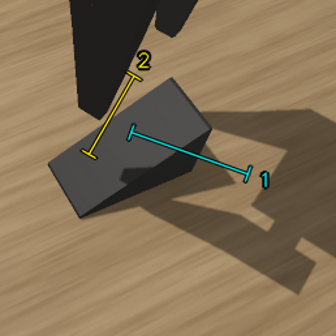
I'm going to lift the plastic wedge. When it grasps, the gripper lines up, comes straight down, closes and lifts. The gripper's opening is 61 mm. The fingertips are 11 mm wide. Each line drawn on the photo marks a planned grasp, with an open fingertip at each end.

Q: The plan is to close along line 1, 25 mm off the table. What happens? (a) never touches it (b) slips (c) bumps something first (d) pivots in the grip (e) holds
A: c
